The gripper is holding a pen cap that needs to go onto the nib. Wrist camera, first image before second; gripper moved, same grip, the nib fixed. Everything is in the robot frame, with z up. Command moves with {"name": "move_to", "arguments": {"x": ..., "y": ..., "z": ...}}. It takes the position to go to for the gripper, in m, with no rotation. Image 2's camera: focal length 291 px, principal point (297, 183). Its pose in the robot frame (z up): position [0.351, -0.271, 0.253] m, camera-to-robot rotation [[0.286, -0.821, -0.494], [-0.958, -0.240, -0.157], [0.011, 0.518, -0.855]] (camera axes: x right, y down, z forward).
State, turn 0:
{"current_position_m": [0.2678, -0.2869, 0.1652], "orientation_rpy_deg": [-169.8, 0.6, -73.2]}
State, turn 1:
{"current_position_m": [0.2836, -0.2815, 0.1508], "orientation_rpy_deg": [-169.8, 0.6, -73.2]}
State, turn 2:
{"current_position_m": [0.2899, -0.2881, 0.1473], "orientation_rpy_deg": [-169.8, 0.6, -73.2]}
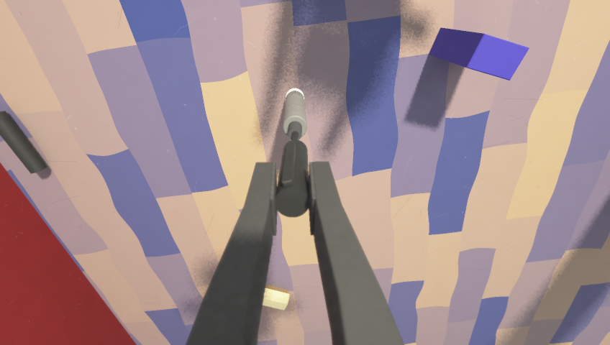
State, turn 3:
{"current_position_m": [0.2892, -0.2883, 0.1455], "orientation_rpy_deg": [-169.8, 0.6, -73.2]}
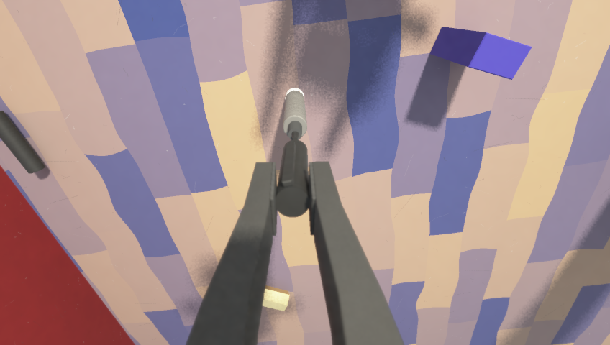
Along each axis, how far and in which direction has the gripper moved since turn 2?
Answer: [-0.0007, -0.0002, -0.0018]
